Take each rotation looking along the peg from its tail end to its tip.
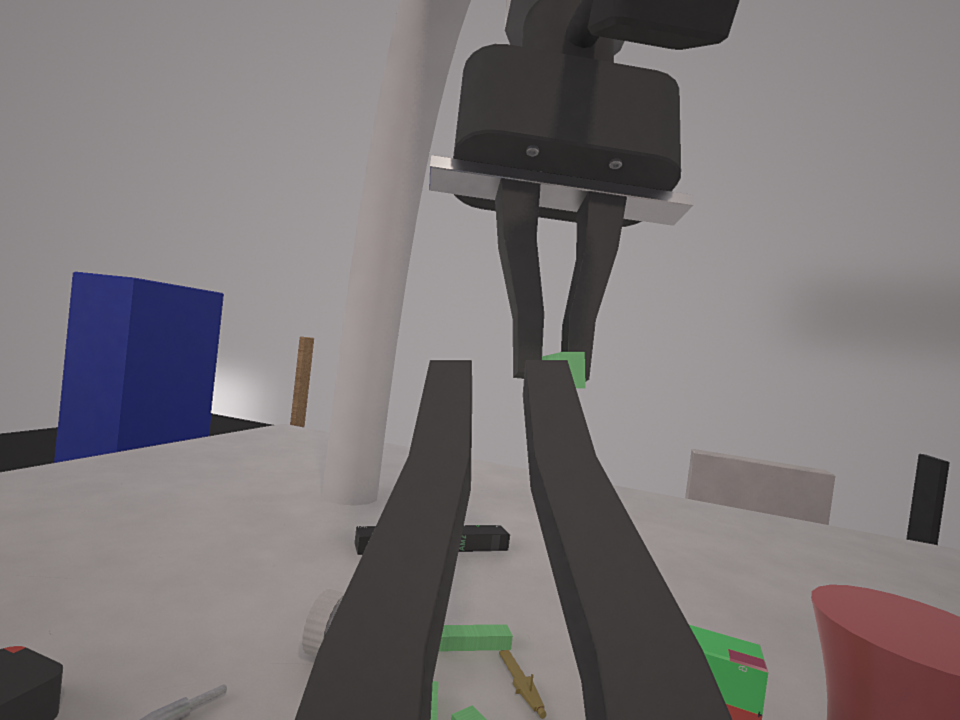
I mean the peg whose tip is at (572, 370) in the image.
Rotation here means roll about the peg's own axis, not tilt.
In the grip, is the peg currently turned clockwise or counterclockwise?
clockwise

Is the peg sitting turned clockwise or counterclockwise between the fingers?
clockwise
